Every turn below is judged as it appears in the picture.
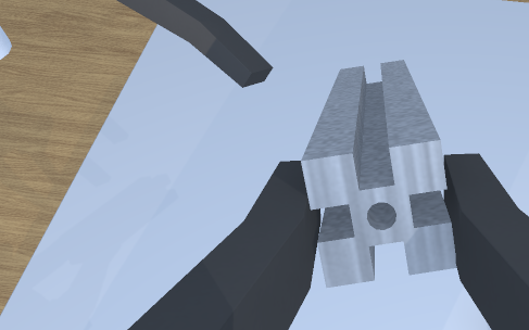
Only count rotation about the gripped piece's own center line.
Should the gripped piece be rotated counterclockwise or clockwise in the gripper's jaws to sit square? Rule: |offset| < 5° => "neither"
clockwise
